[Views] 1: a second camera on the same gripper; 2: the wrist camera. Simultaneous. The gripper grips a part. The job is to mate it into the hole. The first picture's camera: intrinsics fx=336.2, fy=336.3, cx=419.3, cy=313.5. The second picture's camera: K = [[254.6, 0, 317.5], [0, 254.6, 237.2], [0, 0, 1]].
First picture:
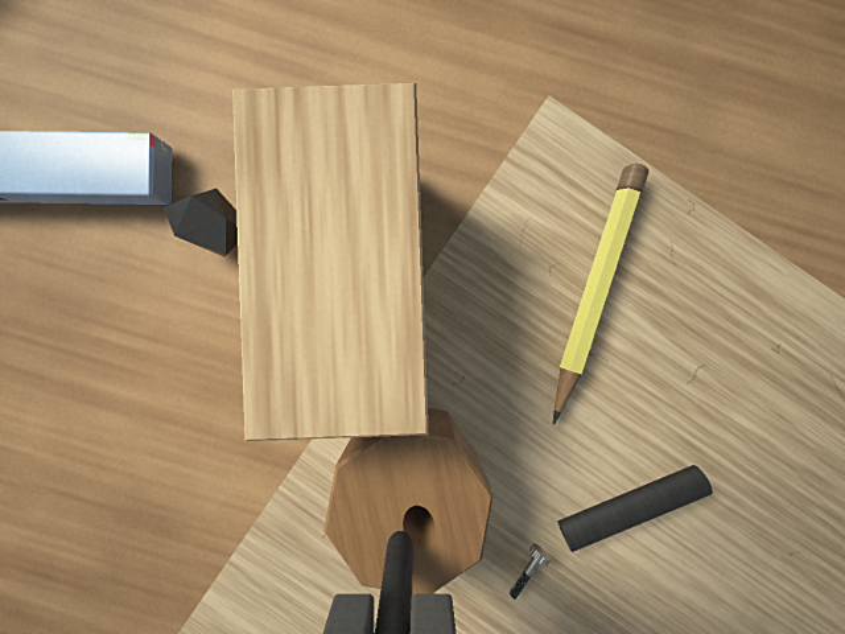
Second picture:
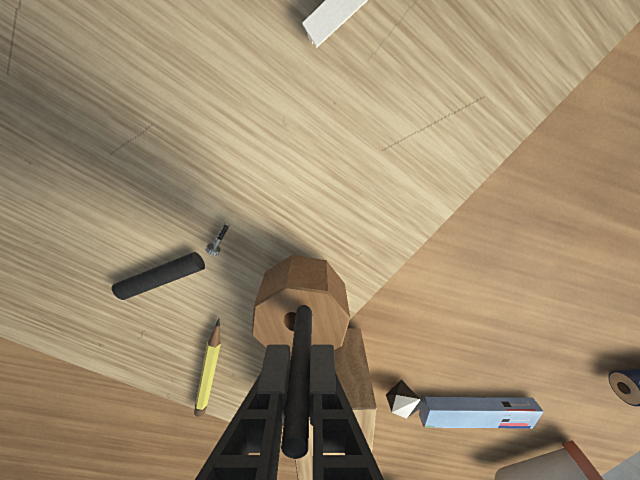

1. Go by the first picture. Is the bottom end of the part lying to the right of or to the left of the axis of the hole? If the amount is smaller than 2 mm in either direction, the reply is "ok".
Left
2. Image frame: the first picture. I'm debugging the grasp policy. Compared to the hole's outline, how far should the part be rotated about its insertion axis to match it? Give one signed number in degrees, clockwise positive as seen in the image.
-12°
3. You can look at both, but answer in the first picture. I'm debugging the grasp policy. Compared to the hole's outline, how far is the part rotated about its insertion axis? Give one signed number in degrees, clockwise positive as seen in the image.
12°
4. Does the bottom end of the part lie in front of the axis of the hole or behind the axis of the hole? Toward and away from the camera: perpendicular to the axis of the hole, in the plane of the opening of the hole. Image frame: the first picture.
Behind
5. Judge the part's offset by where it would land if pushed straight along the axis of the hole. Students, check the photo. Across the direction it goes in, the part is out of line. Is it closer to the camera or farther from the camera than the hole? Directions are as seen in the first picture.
Farther
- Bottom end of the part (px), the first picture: (400, 550)
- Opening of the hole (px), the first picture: (419, 527)
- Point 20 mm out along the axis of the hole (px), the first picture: (418, 583)
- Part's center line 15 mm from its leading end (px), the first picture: (396, 594)
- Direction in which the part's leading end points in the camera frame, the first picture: [0.00, 0.00, 1.00]
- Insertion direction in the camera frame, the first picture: [0.00, 0.00, 1.00]
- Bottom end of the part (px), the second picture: (304, 314)
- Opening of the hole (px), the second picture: (293, 322)
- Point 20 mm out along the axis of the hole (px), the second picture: (289, 357)
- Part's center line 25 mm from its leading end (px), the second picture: (300, 360)
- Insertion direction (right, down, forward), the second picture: [0.00, -0.43, 0.90]
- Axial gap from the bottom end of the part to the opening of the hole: 1.1 mm
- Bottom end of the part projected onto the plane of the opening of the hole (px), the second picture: (304, 312)
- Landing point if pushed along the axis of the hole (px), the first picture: (400, 547)
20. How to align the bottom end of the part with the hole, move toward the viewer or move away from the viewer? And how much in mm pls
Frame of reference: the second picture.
6.4 mm away
